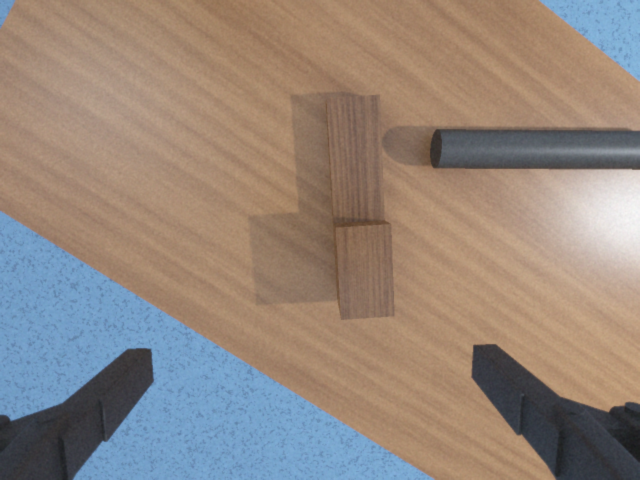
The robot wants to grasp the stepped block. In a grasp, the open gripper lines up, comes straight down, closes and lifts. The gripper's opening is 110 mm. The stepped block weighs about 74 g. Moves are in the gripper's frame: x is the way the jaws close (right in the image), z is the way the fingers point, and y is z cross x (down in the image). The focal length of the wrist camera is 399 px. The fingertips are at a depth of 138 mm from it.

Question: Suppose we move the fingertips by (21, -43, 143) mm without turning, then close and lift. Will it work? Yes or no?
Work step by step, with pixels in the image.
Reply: Open fingertips: (263, 206) and (423, 206)
Their height above the table: 9 mm
Way in: clear.
The fingers overlap it by 7 mm from their tips.
Width at the pads: 35 mm
Once gripped, the pads press on it about 5° from head-on.
Weight: about 74 g
Center of mass: (359, 227), 14 mm horizontally from the middle of where it's gripped
The pads can hold that.
Answer: Yes
